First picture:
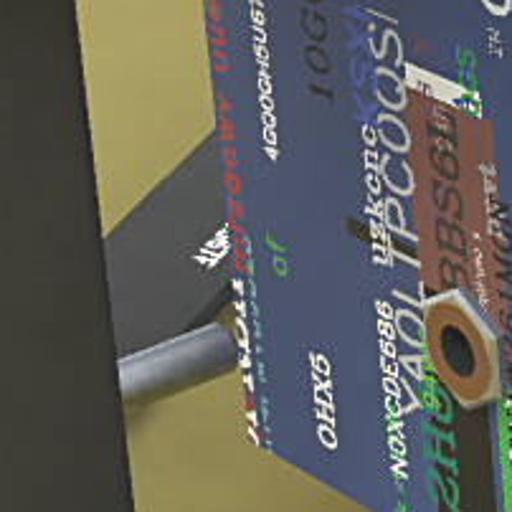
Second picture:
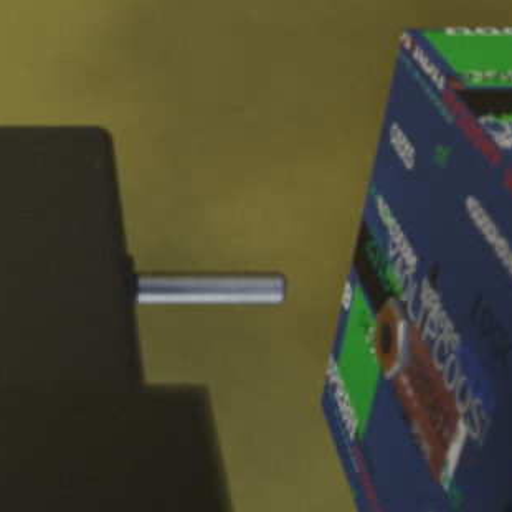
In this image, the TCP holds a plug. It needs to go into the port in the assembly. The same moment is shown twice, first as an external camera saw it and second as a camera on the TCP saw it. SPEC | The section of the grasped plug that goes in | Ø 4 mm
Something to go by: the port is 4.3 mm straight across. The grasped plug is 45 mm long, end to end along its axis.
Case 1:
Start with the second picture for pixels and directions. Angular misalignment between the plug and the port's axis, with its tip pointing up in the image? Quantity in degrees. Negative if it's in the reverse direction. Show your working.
Tip at (283, 287)
10 mm back along its center line: (199, 287)
If it were straight, that would be at (199, 287)
The difference has a component of 0.2 px down in the image
At about 8.43 px/mm, that's 0.2 / 8.43 = 0.0 mm
Its rear end leans asin(0.0 / 10) = 0° that way
Final answer: 0

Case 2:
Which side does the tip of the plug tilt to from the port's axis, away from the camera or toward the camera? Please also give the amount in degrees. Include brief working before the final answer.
If it were straight, the plug would be seen about 76° from end-on
It's seen about 76° from end-on
Its rear end leans 76 - 76 = 0°
Final answer: 0°

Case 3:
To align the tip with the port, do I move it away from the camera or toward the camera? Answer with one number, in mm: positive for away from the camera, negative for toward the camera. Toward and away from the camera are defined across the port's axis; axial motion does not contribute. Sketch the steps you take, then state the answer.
The second picture: tip at (283, 287), port at (386, 338)
The first picture: tip at (229, 345), port at (457, 351)
Let g be the gap along the axis, d the offset away from the second picture's camera, and s the offset downward in the second picture
s ≈ -6.1 mm
In the second picture it looks 11.4 mm out along the axis: 0.94 g + 0.33 d + 0.01 s = 11.4
In the first picture it looks -7.0 mm across the axis (down is positive): 1.0 d - 0.08 s = -7.0
Solving: g = 14.8 mm, d = -7.5 mm
Final answer: 7.5

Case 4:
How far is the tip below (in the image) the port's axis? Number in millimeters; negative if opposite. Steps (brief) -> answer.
Tip at (283, 287), port at (386, 338)
Gap along the axis ≈ 14.7 mm
Pushed straight in, it lands at (408, 288)
Its miss has a component of 50.0 px up in the image
Scale that way ≈ 8.18 px/mm
Offset = 50.0 / 8.18 = 6.1 mm
Final answer: -6.1

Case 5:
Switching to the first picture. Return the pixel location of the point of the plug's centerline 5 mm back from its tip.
(175, 366)

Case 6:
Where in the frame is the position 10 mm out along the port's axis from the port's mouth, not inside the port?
(353, 393)

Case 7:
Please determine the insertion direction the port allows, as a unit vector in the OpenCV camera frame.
[0.86, -0.27, 0.44]

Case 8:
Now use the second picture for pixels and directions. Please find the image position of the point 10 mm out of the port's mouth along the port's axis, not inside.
(306, 337)

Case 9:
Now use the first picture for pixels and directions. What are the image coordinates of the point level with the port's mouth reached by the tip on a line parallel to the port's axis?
(381, 285)
